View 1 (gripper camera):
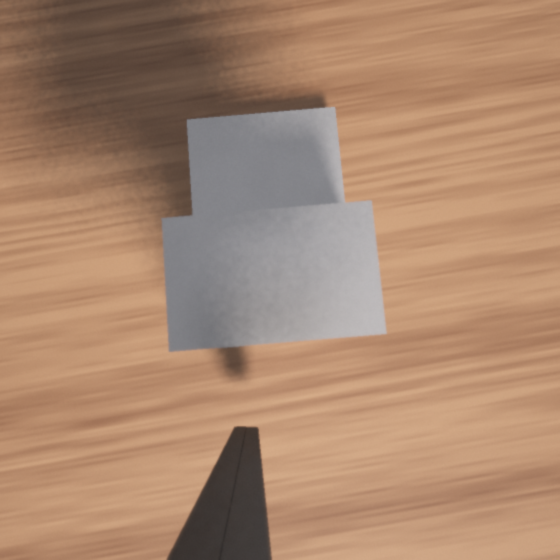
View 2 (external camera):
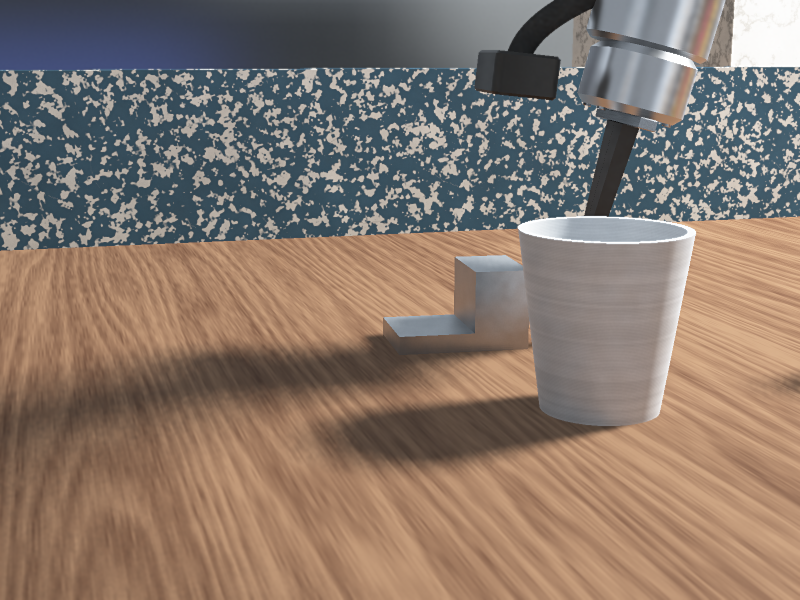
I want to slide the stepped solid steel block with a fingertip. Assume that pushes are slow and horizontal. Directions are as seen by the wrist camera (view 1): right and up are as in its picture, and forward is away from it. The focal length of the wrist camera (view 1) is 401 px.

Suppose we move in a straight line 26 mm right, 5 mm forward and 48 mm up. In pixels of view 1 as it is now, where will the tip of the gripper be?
(336, 266)

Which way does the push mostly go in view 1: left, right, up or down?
up

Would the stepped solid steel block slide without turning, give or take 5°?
No
